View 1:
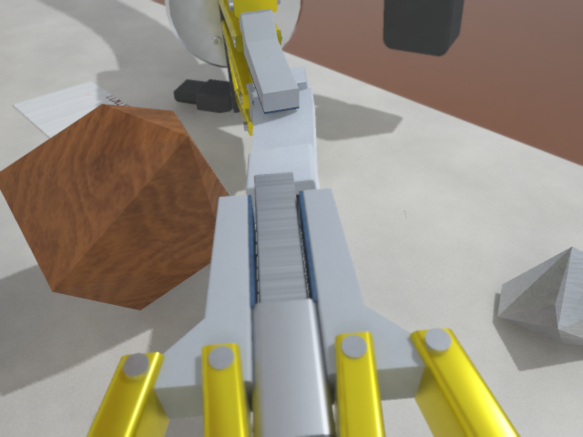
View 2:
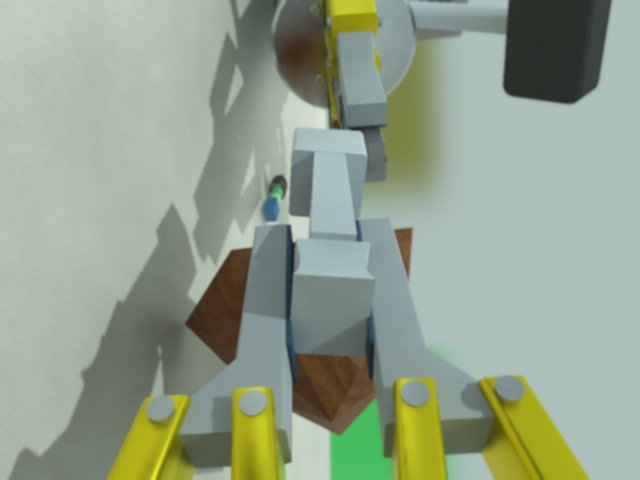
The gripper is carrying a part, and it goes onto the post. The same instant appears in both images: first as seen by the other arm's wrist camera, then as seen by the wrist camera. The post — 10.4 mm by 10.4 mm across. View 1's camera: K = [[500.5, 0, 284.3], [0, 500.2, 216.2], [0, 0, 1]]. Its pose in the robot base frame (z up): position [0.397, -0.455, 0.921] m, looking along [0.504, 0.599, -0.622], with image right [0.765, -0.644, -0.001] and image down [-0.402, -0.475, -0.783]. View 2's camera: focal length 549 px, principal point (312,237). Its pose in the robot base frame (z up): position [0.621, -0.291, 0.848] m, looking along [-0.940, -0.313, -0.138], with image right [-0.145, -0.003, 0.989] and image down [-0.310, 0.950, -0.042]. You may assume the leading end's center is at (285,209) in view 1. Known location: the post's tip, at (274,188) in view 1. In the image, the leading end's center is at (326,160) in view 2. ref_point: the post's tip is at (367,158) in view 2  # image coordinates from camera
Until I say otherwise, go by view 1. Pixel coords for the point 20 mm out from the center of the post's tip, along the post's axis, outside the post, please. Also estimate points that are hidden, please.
(271,143)
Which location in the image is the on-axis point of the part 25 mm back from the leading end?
(285,158)
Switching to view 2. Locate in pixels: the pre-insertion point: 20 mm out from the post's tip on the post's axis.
(375,191)
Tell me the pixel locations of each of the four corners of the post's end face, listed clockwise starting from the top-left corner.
(350,144), (384,142), (384,172), (351,174)
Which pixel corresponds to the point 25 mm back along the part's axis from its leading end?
(327,199)
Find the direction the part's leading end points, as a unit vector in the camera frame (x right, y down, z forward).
[0.01, -0.52, 0.85]
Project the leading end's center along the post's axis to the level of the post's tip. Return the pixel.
(325,153)
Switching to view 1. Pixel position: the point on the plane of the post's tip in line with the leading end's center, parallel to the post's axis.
(286,221)
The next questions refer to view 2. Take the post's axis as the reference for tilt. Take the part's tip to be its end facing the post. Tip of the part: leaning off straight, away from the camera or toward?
Away
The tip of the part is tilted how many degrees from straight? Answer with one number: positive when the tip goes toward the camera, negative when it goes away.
-4°
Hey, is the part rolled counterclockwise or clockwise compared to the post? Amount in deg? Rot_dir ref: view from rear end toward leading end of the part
clockwise, 8 deg
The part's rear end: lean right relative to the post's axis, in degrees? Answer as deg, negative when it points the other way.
-1
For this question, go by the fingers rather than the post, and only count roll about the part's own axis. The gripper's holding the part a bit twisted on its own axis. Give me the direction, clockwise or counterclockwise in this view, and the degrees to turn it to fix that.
Counterclockwise, 8°
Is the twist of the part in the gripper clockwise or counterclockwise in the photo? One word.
clockwise
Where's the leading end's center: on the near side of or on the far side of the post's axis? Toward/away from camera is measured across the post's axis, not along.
near side
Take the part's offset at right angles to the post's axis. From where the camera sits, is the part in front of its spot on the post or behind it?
in front
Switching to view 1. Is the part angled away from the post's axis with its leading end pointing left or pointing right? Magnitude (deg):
left, 4 deg
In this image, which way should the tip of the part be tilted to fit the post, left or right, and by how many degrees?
Right, 4 degrees
